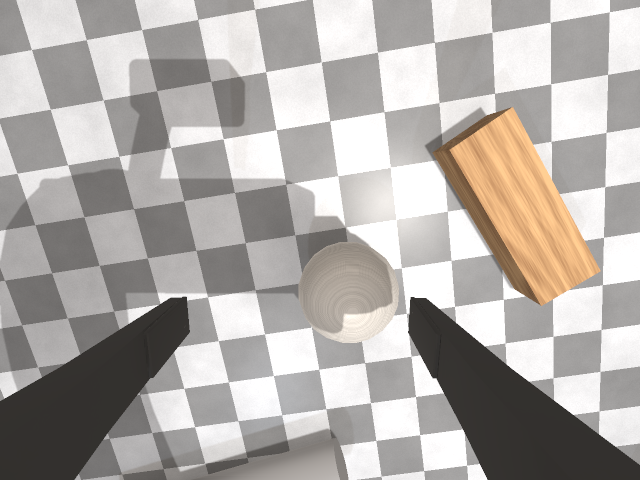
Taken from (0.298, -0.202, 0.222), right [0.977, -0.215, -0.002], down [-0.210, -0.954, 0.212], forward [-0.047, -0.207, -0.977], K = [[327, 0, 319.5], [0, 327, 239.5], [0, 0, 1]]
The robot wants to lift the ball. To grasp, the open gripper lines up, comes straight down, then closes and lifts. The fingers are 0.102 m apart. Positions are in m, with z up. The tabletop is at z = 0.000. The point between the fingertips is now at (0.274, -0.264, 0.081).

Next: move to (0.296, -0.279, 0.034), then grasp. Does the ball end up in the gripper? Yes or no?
Yes

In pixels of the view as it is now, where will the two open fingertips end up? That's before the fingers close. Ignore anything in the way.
(260, 295) and (427, 296)

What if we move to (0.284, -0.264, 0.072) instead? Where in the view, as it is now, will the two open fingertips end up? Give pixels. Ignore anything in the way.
(215, 302) and (423, 302)

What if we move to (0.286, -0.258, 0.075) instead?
(213, 292) and (427, 293)
